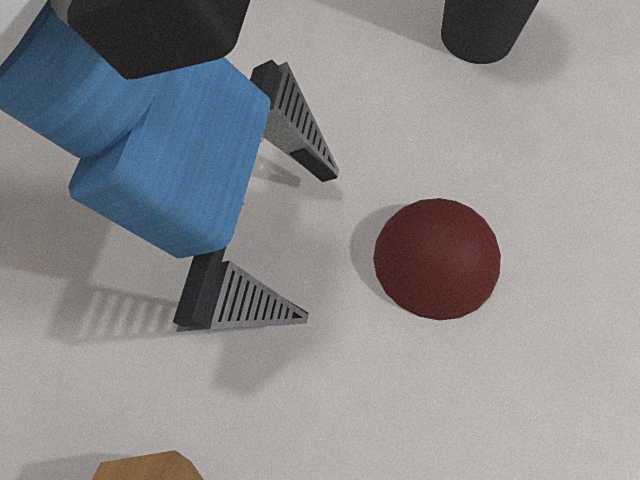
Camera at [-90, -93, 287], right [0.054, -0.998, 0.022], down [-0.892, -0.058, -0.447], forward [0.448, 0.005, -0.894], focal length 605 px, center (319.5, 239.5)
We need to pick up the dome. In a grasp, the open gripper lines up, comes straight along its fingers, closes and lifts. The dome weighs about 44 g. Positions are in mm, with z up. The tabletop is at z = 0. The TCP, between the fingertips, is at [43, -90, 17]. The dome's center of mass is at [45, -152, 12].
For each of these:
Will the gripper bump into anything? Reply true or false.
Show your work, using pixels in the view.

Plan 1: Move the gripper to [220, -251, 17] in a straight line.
Path of the gripper's tip: [316, 243] to [588, 5]
Height above the table: 17 mm to 17 mm
After 58 mm, a finger hits the dome at [392, 235].
Answer: true
